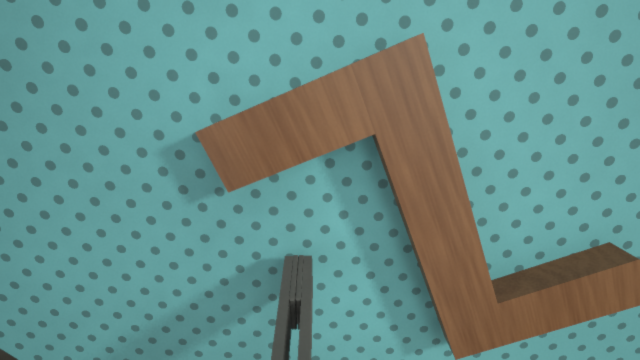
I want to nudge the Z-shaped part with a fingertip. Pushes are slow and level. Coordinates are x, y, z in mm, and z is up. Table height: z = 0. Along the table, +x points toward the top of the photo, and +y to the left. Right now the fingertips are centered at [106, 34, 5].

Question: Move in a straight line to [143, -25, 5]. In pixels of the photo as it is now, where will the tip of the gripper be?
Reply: [469, 177]

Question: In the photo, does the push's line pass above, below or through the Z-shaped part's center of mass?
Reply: Above it

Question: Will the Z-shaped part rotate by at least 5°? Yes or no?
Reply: Yes

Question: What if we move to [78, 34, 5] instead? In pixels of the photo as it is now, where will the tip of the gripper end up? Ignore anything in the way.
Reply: [301, 328]

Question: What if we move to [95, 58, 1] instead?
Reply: [239, 286]

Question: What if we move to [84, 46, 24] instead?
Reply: [260, 358]
